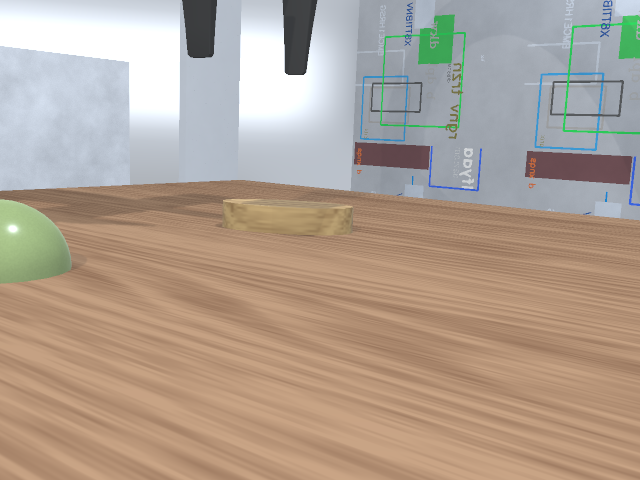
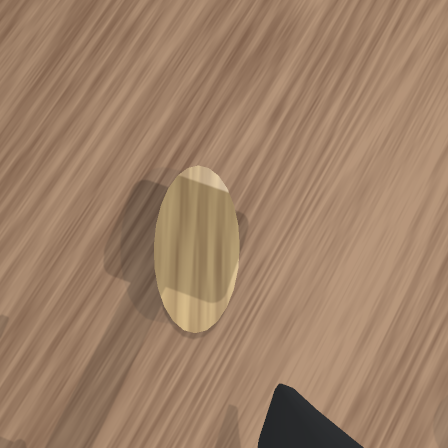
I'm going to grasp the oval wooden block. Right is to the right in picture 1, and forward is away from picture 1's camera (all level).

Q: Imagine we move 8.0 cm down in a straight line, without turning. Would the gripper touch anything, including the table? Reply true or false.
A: false
